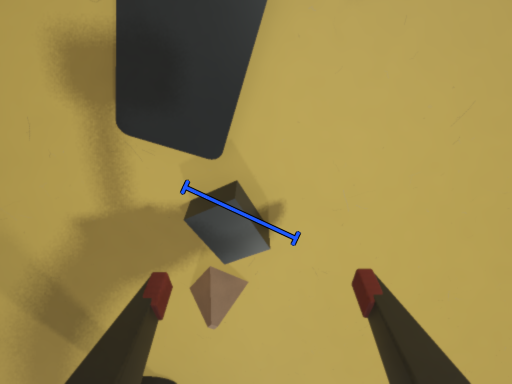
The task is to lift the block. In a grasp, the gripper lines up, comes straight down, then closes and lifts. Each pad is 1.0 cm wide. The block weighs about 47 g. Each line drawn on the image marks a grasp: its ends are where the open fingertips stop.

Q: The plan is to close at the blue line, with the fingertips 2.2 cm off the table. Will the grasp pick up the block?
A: No

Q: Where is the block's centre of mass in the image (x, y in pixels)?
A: [230, 224]
